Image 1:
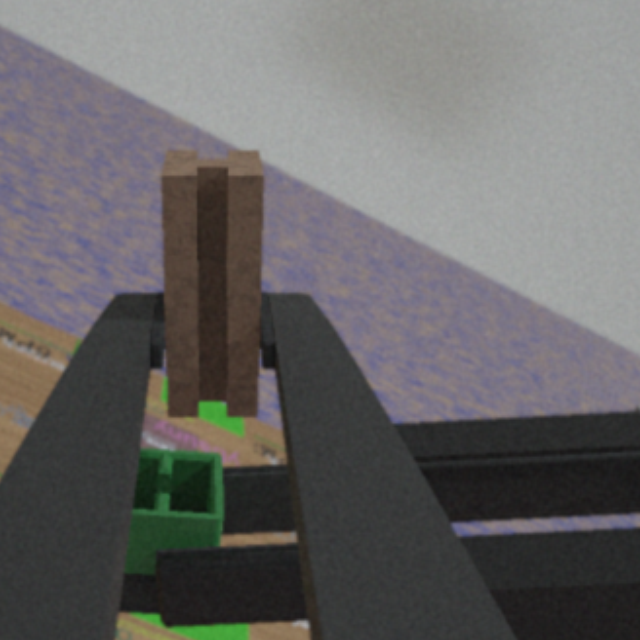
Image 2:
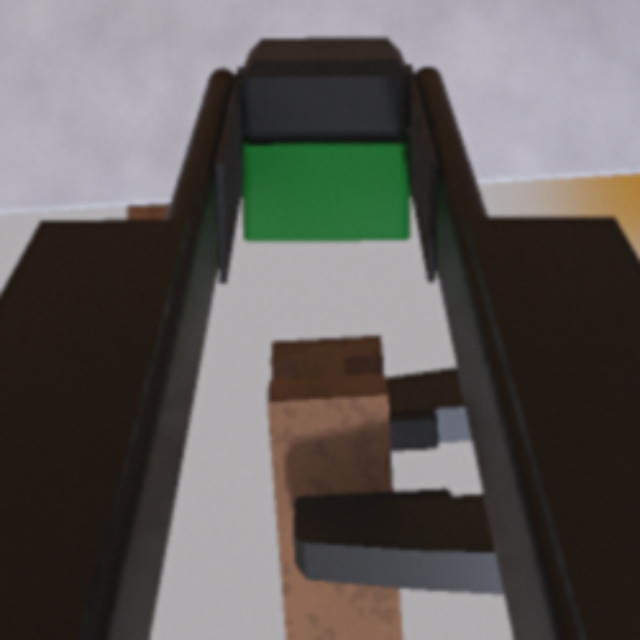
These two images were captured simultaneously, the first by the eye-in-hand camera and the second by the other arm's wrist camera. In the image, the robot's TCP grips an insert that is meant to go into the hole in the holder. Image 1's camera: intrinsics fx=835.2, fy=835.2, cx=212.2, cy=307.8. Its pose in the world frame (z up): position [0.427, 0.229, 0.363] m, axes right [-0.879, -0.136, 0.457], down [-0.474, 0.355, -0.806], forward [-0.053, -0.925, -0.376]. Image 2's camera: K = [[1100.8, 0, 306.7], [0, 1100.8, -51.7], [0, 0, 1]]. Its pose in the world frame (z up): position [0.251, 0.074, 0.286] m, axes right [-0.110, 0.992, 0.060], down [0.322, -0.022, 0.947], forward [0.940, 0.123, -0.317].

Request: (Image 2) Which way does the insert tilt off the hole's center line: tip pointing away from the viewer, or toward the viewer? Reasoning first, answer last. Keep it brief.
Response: Tip at (326, 366)
30 mm back along its center line: (340, 564)
If it were straight, that would be at (329, 575)
The difference has a component of 10.3 px away from the viewer
At about 4.57 px/mm, that's 10.3 / 4.57 = 2.3 mm
Its back end leans asin(2.3 / 30) = 4° that way, so its tip points toward the viewer
So: toward
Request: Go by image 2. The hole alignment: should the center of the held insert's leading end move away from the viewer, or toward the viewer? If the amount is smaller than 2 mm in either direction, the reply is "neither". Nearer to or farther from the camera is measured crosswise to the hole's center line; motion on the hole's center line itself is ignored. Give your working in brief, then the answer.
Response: Image 2: tip at (326, 366), hole at (326, 214)
Image 1: tip at (212, 394), hole at (163, 480)
Let g be the gap along the axis, d the offset away from image 2's camera, and s the offset to the right in image 2
s ≈ -0.2 mm
In image 2 it looks 20.3 mm out along the axis: 0.95 g - 0.31 d = 20.3
In image 1 it looks 7.9 mm across the axis (right is positive): -1.0 d - 0.02 s = 7.9
Solving: g = 18.8 mm, d = -7.9 mm
So: away
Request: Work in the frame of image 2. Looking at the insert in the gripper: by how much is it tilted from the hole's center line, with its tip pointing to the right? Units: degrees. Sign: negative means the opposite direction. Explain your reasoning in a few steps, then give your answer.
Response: Tip at (326, 366)
30 mm back along its center line: (340, 564)
If it were straight, that would be at (329, 575)
The difference has a component of 11.8 px to the right
At about 7.14 px/mm, that's 11.8 / 7.14 = 1.7 mm
Its back end leans asin(1.7 / 30) = 3° that way, so its tip points to the left
So: -3
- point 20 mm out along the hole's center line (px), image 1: (169, 386)
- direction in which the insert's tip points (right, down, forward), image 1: [0.00, 0.91, 0.42]
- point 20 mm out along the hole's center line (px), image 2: (327, 350)
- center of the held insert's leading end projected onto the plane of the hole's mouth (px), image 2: (325, 233)
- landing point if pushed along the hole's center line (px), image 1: (205, 482)
